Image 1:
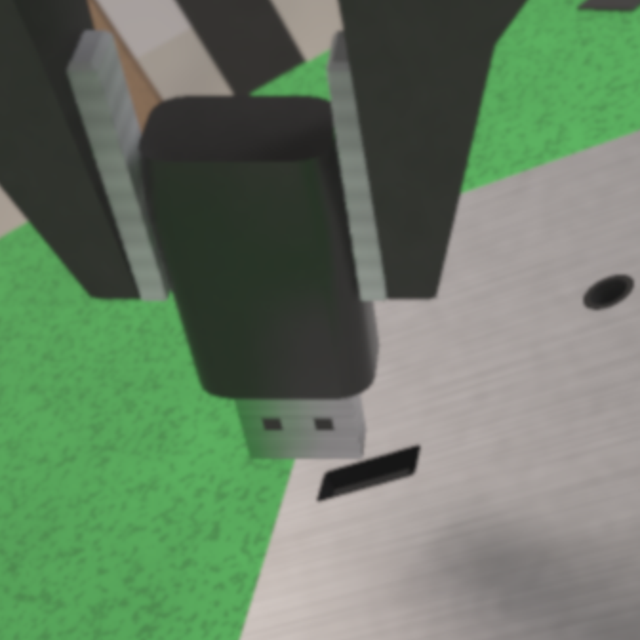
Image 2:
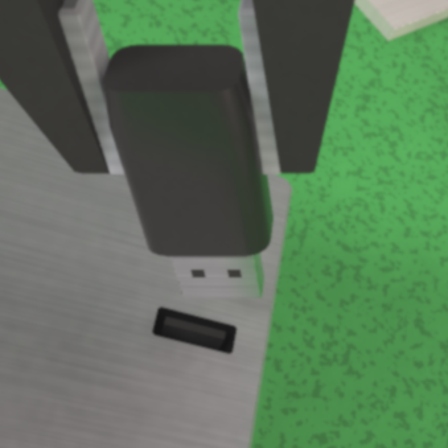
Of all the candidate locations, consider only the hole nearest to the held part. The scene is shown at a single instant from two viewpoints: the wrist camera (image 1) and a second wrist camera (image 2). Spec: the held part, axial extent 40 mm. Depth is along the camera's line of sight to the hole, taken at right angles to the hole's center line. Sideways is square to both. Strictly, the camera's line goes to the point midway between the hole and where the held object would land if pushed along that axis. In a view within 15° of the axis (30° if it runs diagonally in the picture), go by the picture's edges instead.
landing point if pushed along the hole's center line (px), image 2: (211, 314)
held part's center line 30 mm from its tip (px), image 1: (259, 220)
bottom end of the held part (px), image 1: (309, 444)
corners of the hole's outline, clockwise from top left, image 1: (324, 471), (421, 443), (415, 475), (315, 503)
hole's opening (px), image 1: (368, 473)
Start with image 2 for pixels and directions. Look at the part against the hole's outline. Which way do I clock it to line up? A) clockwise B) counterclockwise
A
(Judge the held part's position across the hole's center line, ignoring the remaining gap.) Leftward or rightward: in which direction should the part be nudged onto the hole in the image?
Leftward
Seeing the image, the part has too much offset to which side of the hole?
The right
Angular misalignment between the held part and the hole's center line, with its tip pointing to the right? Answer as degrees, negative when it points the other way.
24
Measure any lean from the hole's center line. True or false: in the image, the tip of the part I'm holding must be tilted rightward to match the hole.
False
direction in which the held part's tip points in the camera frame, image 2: [0.00, 0.64, 0.77]
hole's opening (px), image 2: (195, 330)
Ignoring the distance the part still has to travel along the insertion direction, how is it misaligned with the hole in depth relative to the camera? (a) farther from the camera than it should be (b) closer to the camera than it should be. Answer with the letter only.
a
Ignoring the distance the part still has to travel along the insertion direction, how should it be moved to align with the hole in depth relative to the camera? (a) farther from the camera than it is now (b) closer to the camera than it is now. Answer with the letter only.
b
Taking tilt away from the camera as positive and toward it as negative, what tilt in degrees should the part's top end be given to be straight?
-2°
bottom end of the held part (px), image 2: (224, 287)
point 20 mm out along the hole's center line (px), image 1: (275, 339)
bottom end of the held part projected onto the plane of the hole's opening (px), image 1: (348, 499)
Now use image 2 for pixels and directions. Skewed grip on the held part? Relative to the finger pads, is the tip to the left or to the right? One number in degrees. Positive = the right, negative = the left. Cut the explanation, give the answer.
0
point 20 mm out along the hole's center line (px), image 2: (226, 264)
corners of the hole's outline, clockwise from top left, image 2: (158, 305), (237, 326), (232, 354), (151, 334)
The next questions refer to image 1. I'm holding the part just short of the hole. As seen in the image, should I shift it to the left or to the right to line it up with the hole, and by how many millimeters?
To the right, 3.5 mm
